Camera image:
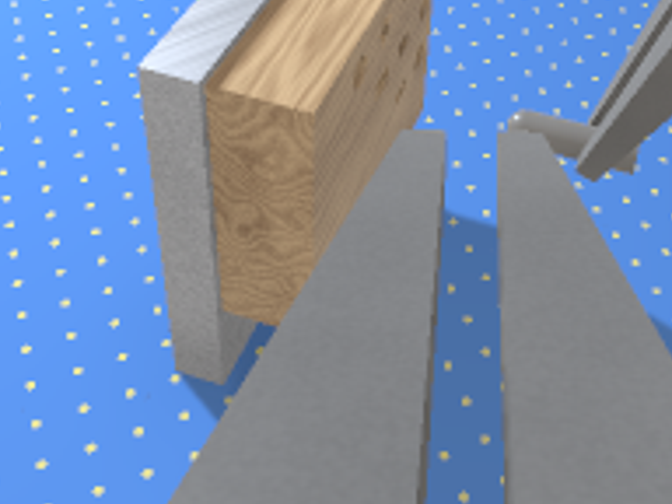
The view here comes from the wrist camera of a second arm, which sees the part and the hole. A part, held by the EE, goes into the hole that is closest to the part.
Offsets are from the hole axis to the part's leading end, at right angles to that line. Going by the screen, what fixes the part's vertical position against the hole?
Bring it higher
